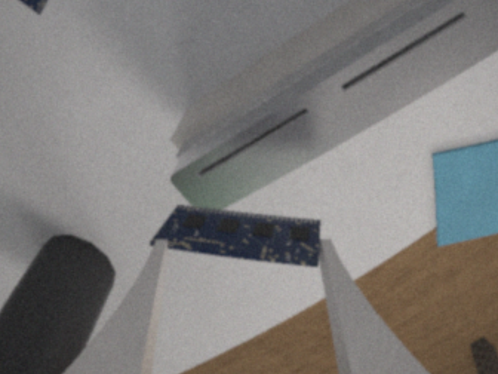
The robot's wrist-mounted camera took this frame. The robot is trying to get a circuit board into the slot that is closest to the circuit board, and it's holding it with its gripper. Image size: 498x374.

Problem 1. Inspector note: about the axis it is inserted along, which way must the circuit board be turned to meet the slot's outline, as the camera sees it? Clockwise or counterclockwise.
counterclockwise
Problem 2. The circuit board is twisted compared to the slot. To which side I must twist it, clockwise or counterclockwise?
Counterclockwise
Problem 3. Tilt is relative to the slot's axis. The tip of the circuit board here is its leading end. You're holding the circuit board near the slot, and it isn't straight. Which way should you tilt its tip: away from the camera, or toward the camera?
toward
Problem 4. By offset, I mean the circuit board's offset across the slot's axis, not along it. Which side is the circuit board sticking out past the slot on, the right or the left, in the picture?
right
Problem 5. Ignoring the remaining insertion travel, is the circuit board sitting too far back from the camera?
Yes.
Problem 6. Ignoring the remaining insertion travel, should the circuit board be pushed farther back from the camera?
No.
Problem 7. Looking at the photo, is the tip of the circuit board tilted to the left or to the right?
To the right.
